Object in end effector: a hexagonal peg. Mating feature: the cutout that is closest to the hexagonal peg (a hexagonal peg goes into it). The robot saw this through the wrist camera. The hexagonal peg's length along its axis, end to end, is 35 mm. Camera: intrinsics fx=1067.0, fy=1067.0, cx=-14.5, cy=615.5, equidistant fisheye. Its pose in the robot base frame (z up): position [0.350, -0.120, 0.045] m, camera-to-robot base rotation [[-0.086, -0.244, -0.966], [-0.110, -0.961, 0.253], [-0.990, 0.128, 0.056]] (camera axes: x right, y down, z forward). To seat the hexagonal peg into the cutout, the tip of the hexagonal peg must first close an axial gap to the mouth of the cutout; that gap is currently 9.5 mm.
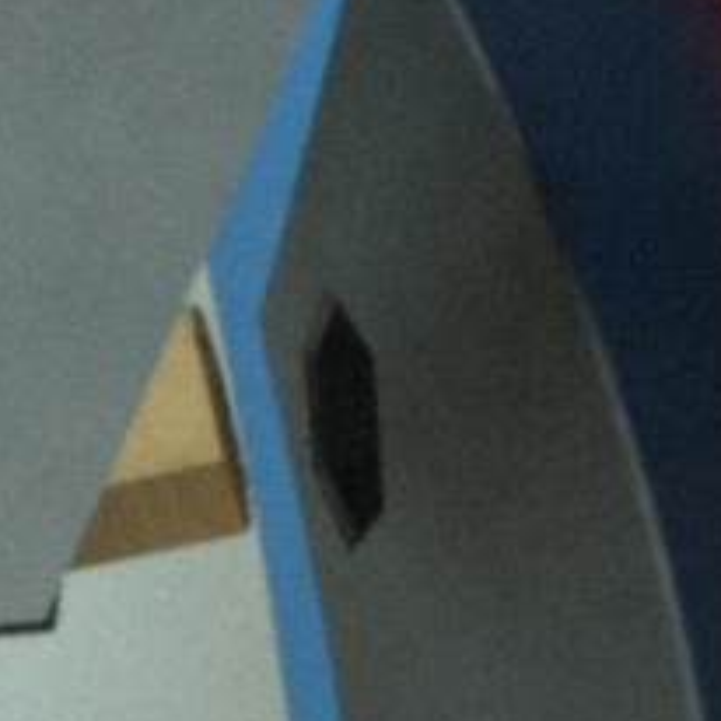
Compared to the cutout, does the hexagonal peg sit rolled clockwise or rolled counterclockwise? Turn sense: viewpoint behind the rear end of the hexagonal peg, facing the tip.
counterclockwise
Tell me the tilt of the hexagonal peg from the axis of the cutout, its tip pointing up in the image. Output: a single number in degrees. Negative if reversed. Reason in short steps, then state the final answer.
Tip at (227, 413)
10 mm back along its center line: (116, 440)
If it were straight, that would be at (112, 427)
The difference has a component of 13.1 px down in the image
At about 11.64 px/mm, that's 13.1 / 11.64 = 1.1 mm
Its rear end leans asin(1.1 / 10) = 6° that way, so its tip points up in the image
Final answer: 6
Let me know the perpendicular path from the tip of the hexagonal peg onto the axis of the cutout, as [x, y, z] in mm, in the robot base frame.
[0.5, -2.0, 0.0]
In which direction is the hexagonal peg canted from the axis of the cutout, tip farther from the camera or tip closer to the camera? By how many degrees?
closer, 14 deg
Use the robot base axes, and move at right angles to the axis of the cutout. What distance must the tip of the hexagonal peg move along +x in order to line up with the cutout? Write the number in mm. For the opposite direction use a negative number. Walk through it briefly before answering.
Move down in the image ≈ 1.6 mm, along [-0.40, -0.92, 0.00]
Move farther from the camera ≈ -1.3 mm, along [-0.92, 0.40, 0.00]
x: 1.6 × -0.4 + -1.3 × -0.92 = 0.6 mm
Final answer: 0.6
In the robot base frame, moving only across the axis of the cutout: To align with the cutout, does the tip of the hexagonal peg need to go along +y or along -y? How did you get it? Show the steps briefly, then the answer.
Move down in the image ≈ 1.6 mm, along [-0.40, -0.92, 0.00]
Move farther from the camera ≈ -1.3 mm, along [-0.92, 0.40, 0.00]
y: 1.6 × -0.92 + -1.3 × 0.4 = -2.0 mm
Final answer: -y
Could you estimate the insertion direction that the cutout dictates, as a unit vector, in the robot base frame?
[0.00, 0.00, -1.00]
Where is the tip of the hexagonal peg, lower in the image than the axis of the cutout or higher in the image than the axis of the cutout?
higher
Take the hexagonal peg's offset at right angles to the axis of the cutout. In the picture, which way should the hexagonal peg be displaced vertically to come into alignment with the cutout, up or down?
Down
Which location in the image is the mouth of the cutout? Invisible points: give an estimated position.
(340, 420)
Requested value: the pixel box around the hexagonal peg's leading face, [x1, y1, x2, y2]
[202, 312, 251, 516]
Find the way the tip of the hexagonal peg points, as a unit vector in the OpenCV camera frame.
[0.93, -0.20, -0.31]
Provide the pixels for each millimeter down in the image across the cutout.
11.7
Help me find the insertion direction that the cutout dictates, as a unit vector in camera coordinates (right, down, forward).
[0.99, -0.13, -0.06]
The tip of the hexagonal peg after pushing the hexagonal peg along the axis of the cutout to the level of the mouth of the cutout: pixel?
(333, 402)
